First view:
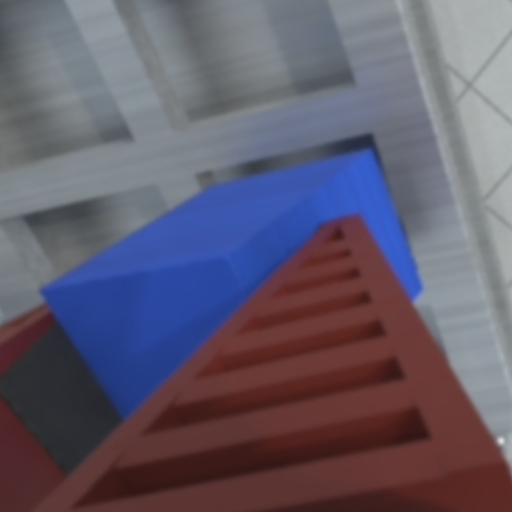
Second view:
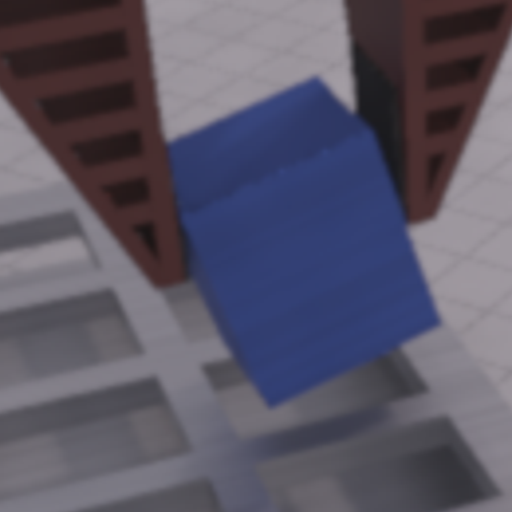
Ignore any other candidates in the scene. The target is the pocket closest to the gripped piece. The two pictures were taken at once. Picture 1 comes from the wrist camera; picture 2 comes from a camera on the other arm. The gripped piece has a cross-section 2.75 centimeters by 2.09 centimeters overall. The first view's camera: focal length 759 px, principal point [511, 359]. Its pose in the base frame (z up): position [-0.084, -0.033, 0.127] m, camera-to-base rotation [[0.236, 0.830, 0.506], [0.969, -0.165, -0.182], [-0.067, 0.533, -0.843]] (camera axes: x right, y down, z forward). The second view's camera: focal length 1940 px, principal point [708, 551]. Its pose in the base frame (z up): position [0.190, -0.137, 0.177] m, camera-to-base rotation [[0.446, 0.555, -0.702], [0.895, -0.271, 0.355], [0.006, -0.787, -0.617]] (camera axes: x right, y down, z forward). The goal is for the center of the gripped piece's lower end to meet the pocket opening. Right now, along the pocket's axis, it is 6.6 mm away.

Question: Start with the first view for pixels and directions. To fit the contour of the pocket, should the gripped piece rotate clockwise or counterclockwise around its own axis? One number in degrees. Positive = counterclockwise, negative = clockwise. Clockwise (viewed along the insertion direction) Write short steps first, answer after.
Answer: Across its leading end, its midline runs from [287, 167] to [345, 299]
Matched to the pocket, that would run from [290, 166] to [342, 299]
So it's rolled about 3° counterclockwise
So: -3
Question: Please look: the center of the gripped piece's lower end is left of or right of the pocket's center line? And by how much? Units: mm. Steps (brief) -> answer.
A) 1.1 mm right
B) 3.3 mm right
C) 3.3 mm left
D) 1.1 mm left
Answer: Leading end at [317, 236], pocket at [308, 222]
Gap along the axis ≈ 6.6 mm
Pushed straight in, it lands at [329, 219]
Its miss has a component of 21.3 px right
Scale that way ≈ 6.43 px/mm
Offset = 21.3 / 6.43 = 3.3 mm
So: B
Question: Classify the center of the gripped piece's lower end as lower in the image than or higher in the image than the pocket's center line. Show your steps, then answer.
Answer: Leading end at [317, 236], pocket at [308, 222]
Gap along the axis ≈ 6.6 mm
Pushed straight in, it lands at [329, 219]
Its miss has a component of 4.4 px up in the image
Scale that way ≈ 6.23 px/mm
Offset = 4.4 / 6.23 = 0.7 mm
So: Higher
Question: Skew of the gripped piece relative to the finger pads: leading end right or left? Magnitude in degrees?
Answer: Right, 13 degrees
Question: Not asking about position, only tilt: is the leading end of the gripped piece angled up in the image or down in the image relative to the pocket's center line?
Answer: Up
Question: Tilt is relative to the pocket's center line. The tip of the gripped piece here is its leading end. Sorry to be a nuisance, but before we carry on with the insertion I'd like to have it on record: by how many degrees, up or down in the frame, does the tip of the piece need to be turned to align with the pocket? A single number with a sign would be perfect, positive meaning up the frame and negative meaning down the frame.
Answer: -2°
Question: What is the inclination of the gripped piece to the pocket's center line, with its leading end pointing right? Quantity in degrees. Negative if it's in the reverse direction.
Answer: 13
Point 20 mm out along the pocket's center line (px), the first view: [264, 281]
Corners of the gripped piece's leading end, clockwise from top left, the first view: [211, 184], [371, 147], [424, 288], [273, 309]
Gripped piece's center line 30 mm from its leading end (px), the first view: [189, 344]
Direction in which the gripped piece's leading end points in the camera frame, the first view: [0.29, -0.54, 0.79]
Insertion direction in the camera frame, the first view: [0.07, -0.53, 0.84]
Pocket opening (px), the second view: [314, 378]
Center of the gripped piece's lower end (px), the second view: [331, 335]
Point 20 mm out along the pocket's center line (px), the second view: [297, 258]
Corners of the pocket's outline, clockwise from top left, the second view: [199, 364], [382, 320], [432, 391], [240, 440]
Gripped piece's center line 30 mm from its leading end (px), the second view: [258, 159]
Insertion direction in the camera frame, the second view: [-0.01, 0.79, 0.62]
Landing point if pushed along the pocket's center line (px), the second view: [337, 373]
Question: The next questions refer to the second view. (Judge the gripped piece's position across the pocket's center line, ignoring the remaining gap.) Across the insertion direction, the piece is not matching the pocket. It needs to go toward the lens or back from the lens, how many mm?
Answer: Toward the lens, 0.7 mm.
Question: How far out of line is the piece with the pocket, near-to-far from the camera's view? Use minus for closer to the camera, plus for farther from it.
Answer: +0.7 mm
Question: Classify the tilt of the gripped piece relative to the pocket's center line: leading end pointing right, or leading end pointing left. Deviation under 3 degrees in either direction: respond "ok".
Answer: Right
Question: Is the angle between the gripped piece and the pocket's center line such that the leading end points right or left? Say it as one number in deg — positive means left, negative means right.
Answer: -13
